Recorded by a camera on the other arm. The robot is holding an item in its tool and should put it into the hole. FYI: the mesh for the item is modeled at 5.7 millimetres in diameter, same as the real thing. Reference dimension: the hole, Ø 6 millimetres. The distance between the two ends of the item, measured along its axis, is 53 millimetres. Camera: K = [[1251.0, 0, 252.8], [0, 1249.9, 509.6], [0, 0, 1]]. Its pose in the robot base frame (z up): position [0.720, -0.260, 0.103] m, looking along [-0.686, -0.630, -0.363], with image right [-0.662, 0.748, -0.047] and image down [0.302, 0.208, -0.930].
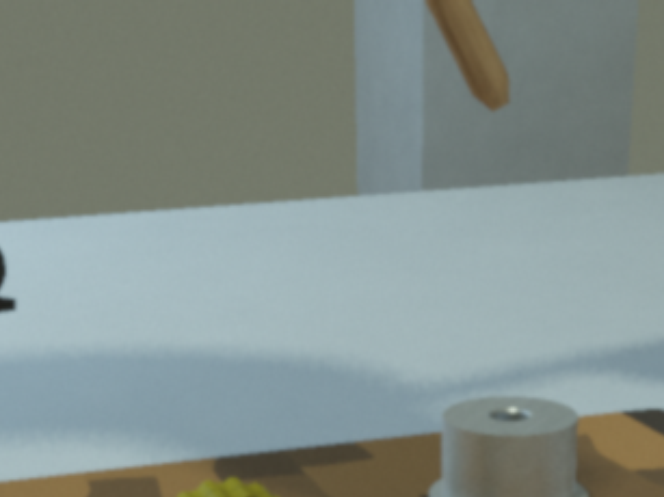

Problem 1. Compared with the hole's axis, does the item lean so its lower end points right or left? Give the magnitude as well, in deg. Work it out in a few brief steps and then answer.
Lower end at (501, 106)
10 mm back along its center line: (469, 42)
If it were straight, that would be at (503, 32)
The difference has a component of 33.6 px left
At about 7.2 px/mm, that's 33.6 / 7.2 = 4.7 mm
Its rear end leans asin(4.7 / 10) = 28° that way, so its lower end points right
Answer: 28° right
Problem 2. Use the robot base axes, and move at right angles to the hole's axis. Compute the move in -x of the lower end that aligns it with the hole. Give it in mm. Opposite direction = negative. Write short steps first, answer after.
Move right ≈ 2.4 mm, along [-0.51, 0.86, 0.00]
Move away from the camera ≈ -4.4 mm, along [-0.86, -0.51, 0.00]
x: 2.4 × -0.51 + -4.4 × -0.86 = 2.6 mm
Answer: -2.6
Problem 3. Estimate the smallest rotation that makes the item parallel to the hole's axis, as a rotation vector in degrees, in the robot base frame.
[-24, -15, 0]
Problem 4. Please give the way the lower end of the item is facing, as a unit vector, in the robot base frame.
[-0.25, 0.39, -0.88]
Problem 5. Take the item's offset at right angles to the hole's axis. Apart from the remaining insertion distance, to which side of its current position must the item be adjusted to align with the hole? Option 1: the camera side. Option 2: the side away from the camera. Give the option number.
1
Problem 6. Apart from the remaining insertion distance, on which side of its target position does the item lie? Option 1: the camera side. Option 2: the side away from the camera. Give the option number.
2
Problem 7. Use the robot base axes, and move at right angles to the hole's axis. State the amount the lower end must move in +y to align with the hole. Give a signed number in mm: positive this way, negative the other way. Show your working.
Move right ≈ 2.4 mm, along [-0.51, 0.86, 0.00]
Move away from the camera ≈ -4.4 mm, along [-0.86, -0.51, 0.00]
y: 2.4 × 0.86 + -4.4 × -0.51 = 4.3 mm
Answer: 4.3
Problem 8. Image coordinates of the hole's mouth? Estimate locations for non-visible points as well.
(509, 414)
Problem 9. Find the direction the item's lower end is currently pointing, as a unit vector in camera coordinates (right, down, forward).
[0.50, 0.83, 0.24]
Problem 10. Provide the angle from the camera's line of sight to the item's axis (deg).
86
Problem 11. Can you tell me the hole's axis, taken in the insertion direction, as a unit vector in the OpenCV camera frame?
[0.05, 0.93, 0.36]
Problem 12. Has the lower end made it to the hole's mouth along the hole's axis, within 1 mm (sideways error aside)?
no
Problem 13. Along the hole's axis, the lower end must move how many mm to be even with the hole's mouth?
44.9 mm
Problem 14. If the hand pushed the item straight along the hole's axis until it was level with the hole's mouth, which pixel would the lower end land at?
(494, 406)
